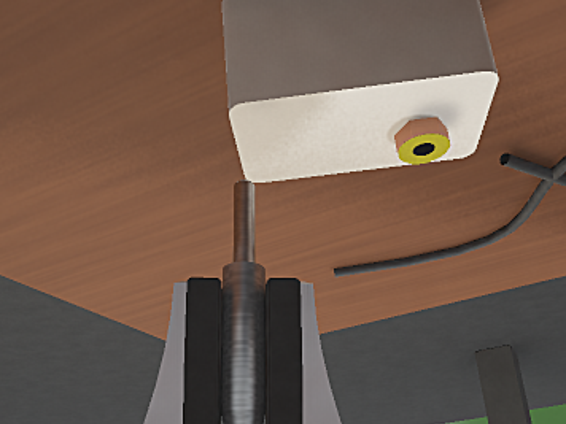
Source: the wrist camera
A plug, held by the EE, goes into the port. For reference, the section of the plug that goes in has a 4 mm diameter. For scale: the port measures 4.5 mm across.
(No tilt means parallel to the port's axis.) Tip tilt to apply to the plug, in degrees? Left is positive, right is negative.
+4°
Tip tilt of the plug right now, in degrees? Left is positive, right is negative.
-4°
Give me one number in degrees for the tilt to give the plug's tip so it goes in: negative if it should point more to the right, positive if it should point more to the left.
+4°
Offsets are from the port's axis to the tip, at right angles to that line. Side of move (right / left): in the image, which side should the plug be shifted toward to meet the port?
Right
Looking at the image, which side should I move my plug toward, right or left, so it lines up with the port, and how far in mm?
Right, 36 mm
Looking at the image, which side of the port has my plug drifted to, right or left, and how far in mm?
Left, 36 mm
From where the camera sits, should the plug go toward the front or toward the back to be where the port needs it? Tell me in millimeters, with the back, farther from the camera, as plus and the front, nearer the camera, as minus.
+9 mm
